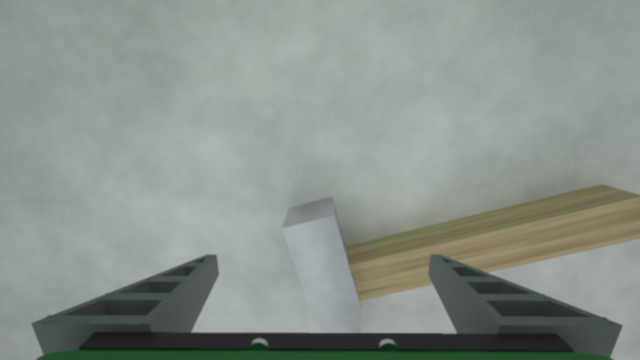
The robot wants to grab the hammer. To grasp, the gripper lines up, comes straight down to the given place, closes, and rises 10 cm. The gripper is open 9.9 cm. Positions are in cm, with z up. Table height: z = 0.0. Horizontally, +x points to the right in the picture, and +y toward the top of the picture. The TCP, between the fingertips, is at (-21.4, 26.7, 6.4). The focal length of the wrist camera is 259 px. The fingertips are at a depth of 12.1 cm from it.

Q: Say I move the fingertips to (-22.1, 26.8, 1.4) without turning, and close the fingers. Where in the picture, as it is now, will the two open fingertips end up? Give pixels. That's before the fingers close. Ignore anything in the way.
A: (237, 218) and (389, 218)

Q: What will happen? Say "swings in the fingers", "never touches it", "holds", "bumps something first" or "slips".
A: swings in the fingers

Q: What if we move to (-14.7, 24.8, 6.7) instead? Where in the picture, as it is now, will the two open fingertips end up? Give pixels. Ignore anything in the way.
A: (360, 304) and (570, 305)

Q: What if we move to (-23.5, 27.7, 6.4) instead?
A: (171, 244) and (386, 244)
